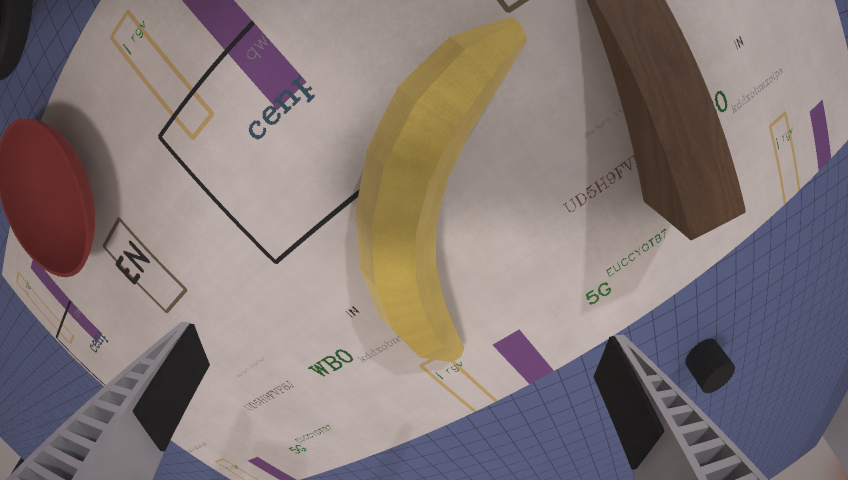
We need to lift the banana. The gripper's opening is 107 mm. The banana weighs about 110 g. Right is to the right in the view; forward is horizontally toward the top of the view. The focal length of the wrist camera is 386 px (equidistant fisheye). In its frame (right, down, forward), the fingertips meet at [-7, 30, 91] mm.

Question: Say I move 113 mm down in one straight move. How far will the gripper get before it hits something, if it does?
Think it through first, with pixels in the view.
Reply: Path of the gripper's tip: [397, 361] to [410, 196]
Height above the table: 100 mm to -13 mm
After 101 mm, a finger hits the table at [297, 190].
Answer: About 101 mm

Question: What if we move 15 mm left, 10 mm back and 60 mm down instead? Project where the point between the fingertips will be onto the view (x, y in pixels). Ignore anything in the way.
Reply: [368, 270]

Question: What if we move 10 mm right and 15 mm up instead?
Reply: [440, 409]

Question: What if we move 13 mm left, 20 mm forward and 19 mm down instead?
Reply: [349, 251]

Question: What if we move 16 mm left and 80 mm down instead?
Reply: [369, 224]

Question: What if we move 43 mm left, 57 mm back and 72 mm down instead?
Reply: [322, 336]

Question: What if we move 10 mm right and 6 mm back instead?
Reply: [437, 378]

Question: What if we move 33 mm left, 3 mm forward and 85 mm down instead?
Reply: [333, 214]

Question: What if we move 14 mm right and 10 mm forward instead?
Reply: [457, 331]
